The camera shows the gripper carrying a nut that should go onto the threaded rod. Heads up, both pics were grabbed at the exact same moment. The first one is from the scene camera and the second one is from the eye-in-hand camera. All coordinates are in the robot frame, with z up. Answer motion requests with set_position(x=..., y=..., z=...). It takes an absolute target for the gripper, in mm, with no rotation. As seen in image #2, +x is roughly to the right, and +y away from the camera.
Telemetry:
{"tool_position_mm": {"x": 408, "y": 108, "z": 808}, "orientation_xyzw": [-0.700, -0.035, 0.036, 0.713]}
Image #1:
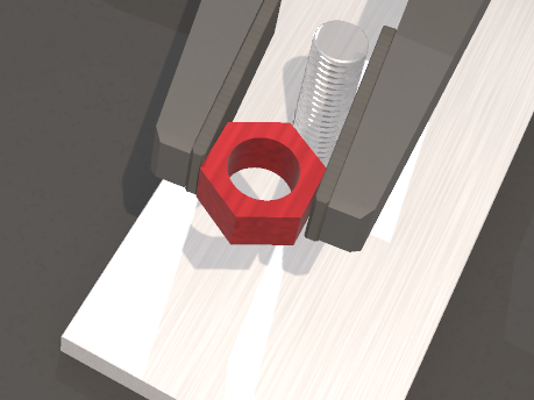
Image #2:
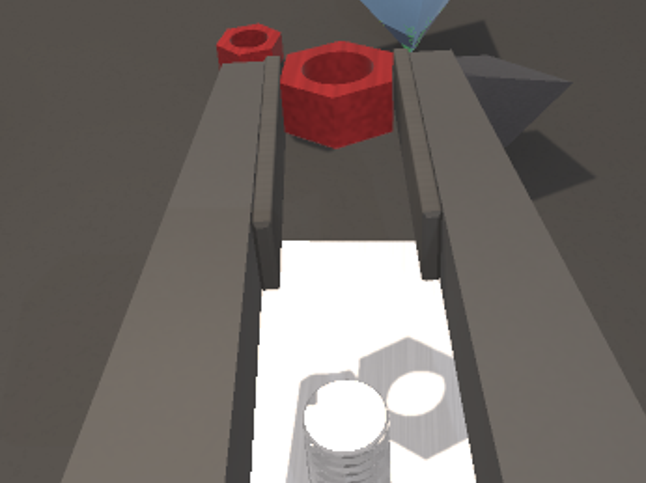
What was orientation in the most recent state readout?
[-0.700, -0.035, 0.036, 0.713]
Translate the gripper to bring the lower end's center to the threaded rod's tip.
set_position(x=411, y=64, z=798)
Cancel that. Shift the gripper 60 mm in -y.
set_position(x=408, y=48, z=808)
